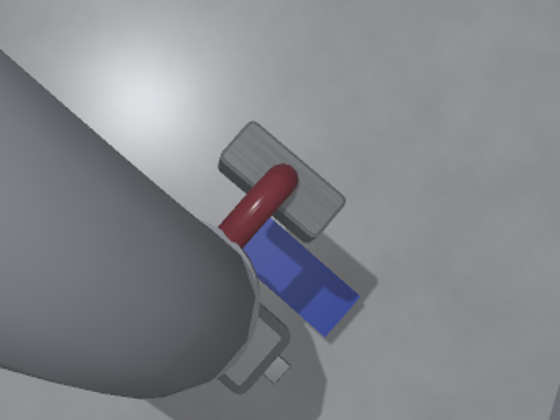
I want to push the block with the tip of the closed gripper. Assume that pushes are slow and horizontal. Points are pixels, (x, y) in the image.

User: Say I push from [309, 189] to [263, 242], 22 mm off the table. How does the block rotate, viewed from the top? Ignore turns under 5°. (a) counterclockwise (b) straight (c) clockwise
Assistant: a
